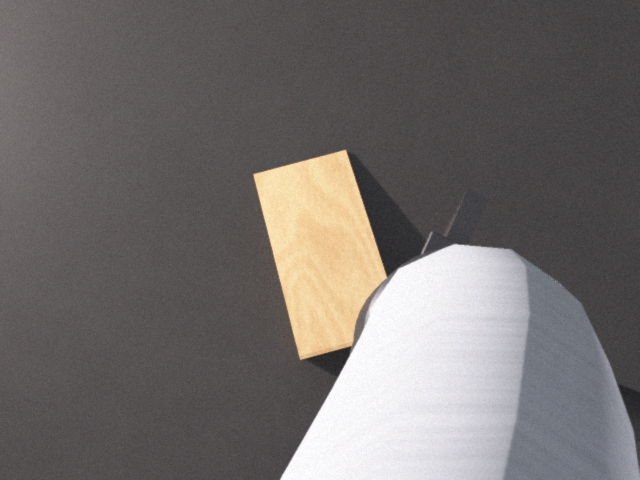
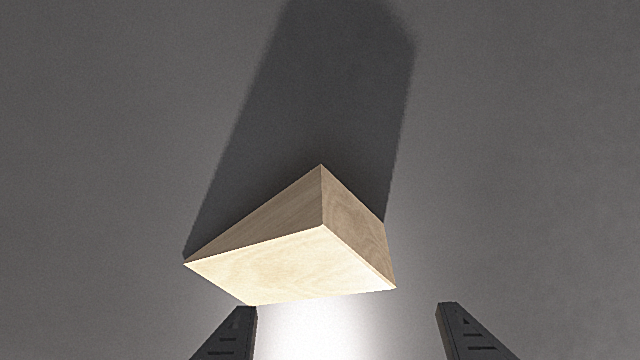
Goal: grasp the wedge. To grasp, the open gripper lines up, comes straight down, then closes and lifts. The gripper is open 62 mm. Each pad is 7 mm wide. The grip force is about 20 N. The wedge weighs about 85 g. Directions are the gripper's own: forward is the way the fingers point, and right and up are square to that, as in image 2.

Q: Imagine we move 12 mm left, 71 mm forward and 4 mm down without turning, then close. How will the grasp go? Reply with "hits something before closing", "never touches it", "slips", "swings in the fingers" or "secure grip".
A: slips

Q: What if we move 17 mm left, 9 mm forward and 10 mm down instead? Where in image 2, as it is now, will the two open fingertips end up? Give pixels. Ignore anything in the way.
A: (217, 308) and (381, 305)

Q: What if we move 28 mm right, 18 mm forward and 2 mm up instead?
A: (334, 265) and (498, 262)
